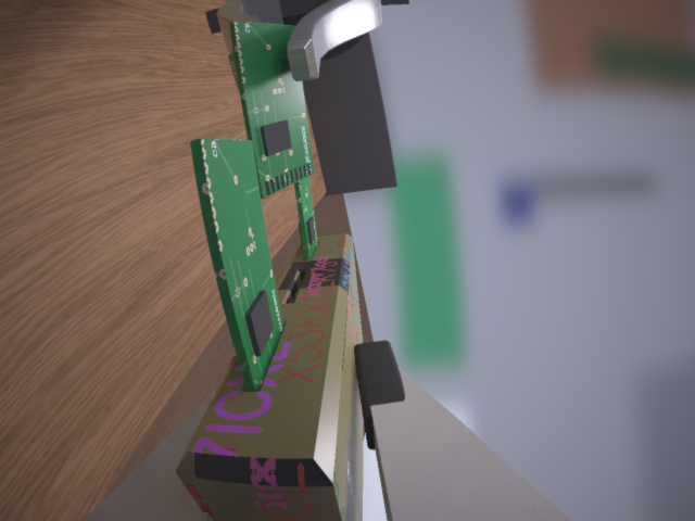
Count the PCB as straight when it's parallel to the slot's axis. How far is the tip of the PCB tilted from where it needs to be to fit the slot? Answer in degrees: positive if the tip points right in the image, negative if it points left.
+2°

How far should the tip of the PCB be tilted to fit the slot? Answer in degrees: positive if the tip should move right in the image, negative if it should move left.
-2°

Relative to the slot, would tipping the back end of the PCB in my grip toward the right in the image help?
Yes

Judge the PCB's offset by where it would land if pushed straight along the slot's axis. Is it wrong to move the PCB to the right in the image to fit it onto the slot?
Yes

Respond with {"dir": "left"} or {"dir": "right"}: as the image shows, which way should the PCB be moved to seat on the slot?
{"dir": "left"}

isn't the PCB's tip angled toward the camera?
no

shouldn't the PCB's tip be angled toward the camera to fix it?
yes

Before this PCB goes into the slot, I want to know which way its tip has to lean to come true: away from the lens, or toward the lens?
Toward the lens

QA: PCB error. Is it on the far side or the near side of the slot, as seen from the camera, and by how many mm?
Far side, 6.7 mm
